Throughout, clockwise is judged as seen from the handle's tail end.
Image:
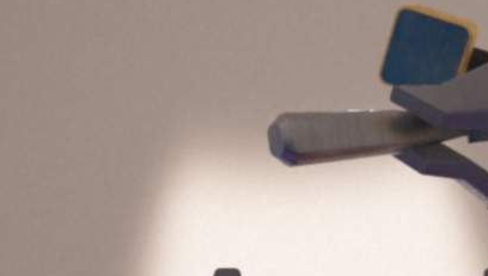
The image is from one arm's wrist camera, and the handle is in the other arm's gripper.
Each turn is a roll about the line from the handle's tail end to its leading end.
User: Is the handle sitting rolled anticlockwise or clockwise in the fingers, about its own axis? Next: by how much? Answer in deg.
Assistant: clockwise, 31 degrees
